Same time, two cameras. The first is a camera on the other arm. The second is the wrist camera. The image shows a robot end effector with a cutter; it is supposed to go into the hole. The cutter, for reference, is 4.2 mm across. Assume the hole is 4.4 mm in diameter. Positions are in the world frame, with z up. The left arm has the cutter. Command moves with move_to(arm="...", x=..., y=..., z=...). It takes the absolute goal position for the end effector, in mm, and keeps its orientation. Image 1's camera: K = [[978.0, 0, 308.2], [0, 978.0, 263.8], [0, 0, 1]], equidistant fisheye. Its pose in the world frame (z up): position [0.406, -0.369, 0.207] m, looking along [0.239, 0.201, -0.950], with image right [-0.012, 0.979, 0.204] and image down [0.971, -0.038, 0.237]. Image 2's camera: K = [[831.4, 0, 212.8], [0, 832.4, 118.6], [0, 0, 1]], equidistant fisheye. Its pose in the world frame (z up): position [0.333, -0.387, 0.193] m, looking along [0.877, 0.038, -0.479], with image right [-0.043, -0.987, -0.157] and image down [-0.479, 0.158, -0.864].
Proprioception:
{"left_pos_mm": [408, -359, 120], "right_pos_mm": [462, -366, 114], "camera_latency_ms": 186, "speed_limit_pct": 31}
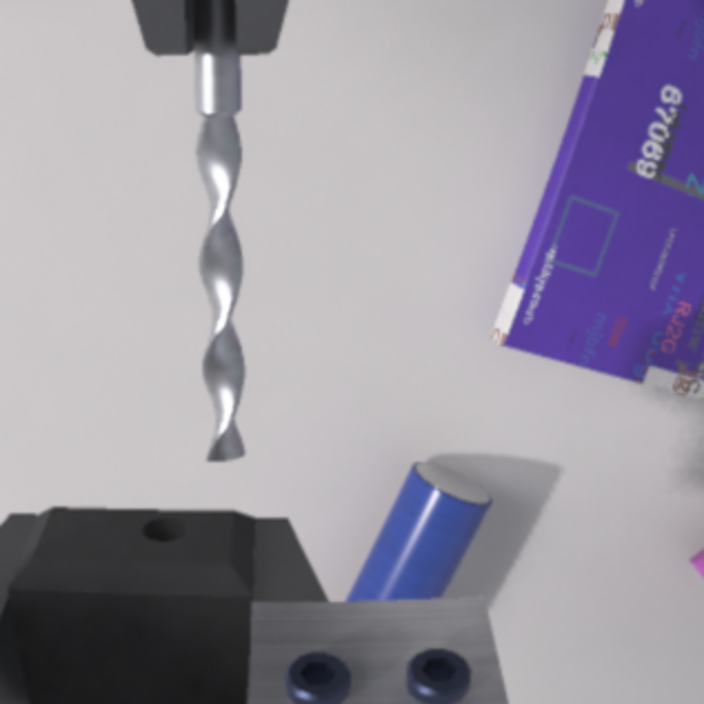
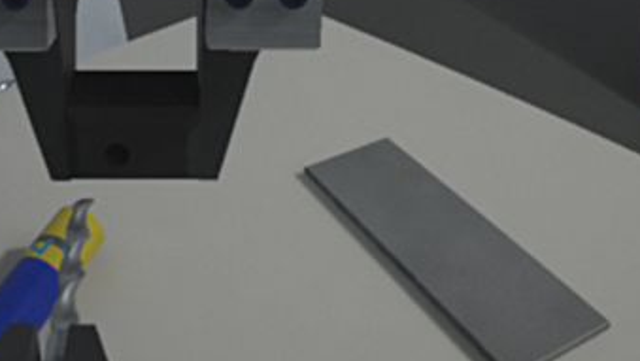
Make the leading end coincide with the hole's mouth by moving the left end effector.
move_to(arm="left", x=413, y=-366, z=126)
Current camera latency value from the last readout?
186 ms
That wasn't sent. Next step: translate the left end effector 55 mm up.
move_to(arm="left", x=408, y=-359, z=175)
